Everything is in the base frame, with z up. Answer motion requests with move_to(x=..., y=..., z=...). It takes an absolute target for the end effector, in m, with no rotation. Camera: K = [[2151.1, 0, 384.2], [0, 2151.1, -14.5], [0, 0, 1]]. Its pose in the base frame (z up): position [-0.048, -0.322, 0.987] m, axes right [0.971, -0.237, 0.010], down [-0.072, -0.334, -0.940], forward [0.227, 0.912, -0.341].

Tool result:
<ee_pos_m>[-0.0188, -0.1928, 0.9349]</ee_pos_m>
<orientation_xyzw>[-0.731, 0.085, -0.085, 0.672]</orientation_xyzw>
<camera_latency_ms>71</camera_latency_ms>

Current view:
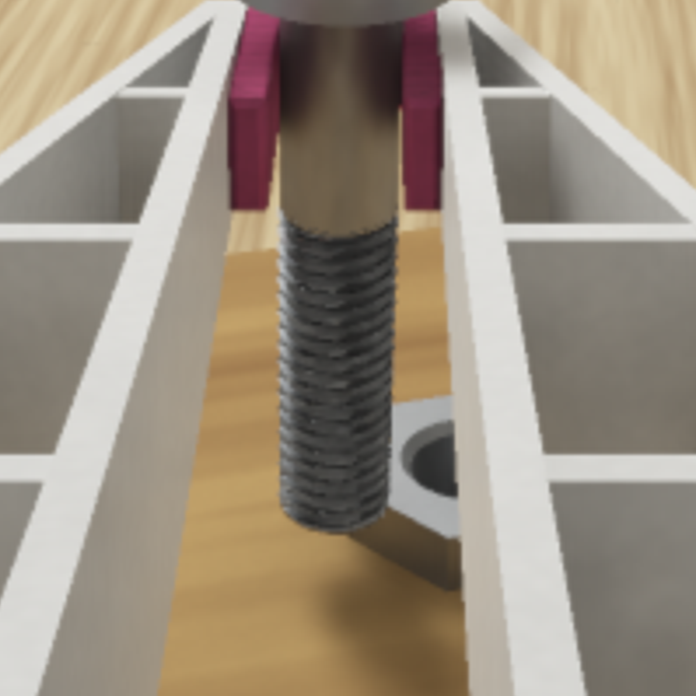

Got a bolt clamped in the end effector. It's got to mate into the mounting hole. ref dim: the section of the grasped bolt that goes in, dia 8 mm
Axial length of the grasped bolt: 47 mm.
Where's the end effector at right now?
[-0.0188, -0.1928, 0.9349]
